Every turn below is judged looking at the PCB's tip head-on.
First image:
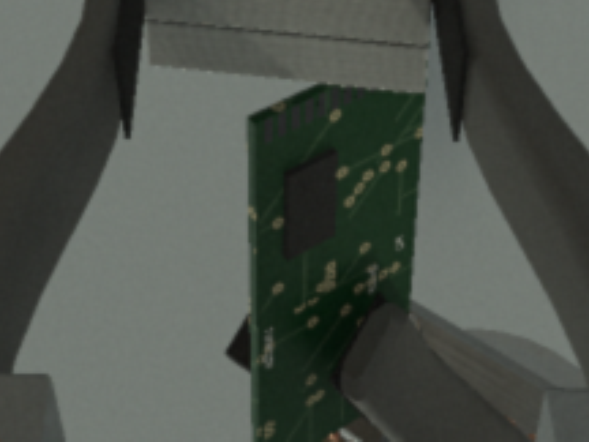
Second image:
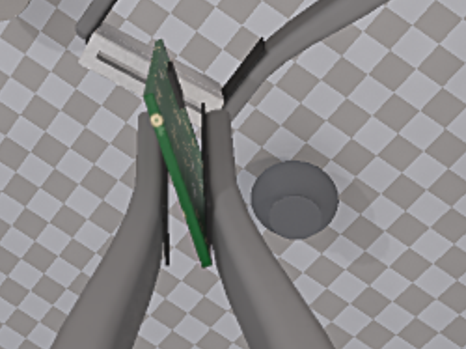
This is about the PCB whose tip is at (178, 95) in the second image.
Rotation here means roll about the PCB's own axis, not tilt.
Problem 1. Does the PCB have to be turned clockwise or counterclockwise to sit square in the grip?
counterclockwise
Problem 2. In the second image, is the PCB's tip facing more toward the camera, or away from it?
away
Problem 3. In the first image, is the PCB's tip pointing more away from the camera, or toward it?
toward
